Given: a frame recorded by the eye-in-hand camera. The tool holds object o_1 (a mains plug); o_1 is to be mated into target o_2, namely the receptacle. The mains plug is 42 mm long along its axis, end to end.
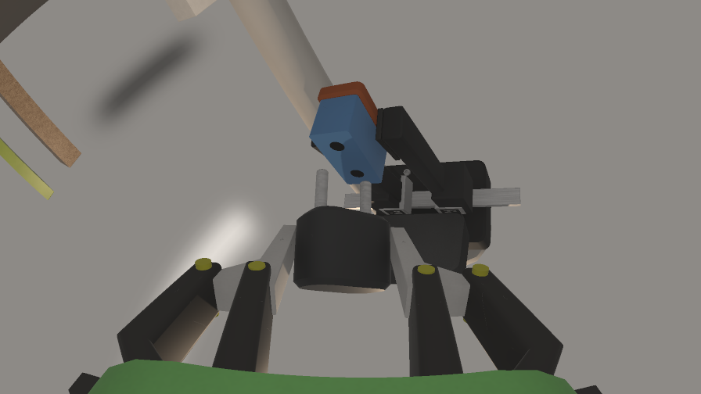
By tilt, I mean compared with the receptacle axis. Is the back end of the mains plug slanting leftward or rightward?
It slants rightward.
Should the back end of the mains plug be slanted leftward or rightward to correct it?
It should be slanted leftward.
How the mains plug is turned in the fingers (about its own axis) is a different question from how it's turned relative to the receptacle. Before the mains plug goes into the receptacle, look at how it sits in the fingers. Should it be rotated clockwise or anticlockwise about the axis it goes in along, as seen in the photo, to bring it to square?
It should be rotated anticlockwise.
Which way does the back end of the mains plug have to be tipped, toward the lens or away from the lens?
Toward the lens
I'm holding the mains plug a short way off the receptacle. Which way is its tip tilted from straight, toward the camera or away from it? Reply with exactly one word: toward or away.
toward
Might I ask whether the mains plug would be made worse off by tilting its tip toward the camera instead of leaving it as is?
Yes
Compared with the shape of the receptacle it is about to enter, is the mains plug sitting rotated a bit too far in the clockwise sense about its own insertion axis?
No
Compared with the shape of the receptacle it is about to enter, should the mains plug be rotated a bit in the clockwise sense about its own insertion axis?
Yes
